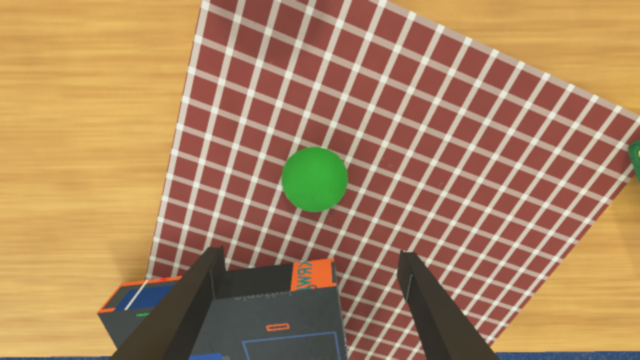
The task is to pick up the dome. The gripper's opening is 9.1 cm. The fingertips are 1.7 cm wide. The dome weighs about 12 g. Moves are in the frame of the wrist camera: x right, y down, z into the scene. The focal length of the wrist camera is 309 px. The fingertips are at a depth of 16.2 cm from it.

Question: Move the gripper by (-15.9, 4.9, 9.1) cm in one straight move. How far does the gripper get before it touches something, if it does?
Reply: About 6.1 cm
